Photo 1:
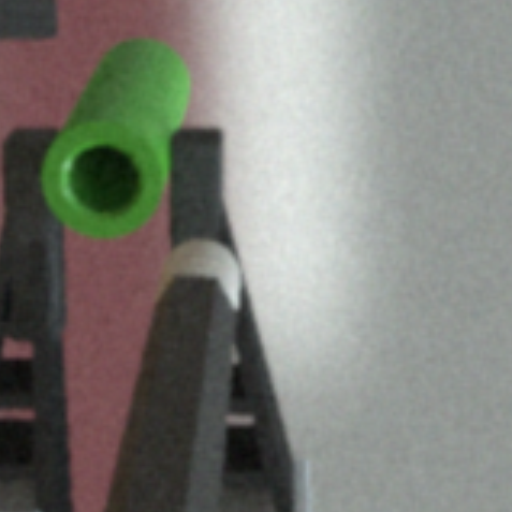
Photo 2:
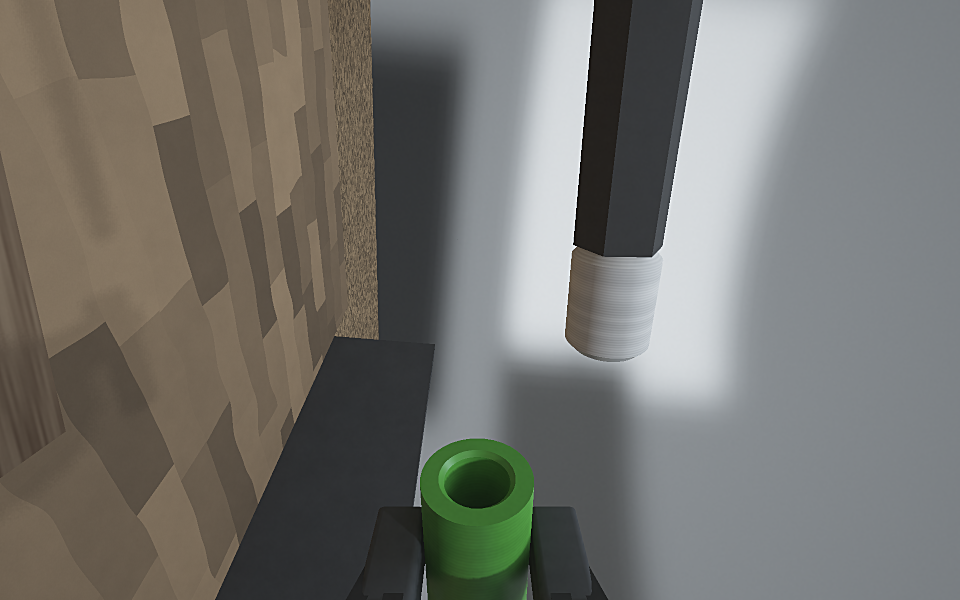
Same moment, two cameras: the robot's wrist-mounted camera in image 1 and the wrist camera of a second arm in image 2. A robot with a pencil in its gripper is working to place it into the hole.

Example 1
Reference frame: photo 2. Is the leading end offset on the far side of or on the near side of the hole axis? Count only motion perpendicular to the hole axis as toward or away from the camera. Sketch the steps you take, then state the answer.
Photo 2: leading end at (604, 346), hole at (477, 477)
Photo 1: leading end at (201, 273), hole at (102, 180)
Let g be the gap along the axis, d the offset away from photo 2's camera, and s the offset to the right in photo 2
s ≈ 14.8 mm
In photo 2 it looks 13.7 mm out along the axis: 0.7 g + 0.7 d - 0.11 s = 13.7
In photo 1 it looks 5.6 mm out along the axis: 0.32 g - 0.92 d - 0.24 s = 5.6
Solving: g = 23.6 mm, d = -1.7 mm
Answer: near side
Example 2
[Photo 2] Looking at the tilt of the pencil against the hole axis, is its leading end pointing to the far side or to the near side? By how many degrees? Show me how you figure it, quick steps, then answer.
Leading end at (604, 346)
20 mm back along its center line: (628, 160)
If it were straight, that would be at (629, 161)
The difference has a component of 0.9 px to the far side
At about 2.04 px/mm, that's 0.9 / 2.04 = 0.4 mm
Its rear end leans asin(0.4 / 20) = 1° that way, so its leading end points to the near side
Answer: 1 degree to the near side
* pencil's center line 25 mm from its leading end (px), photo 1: (187, 356)
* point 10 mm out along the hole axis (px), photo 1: (92, 204)
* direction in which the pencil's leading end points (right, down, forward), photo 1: [0.12, -0.32, 0.94]
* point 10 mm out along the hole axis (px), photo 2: (477, 420)
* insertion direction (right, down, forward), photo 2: [0.00, 0.91, 0.41]
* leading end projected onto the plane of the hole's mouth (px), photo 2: (584, 500)
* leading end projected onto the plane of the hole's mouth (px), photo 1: (211, 210)
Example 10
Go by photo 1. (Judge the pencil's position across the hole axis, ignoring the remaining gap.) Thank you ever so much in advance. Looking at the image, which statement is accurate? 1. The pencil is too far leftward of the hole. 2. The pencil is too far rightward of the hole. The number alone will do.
2
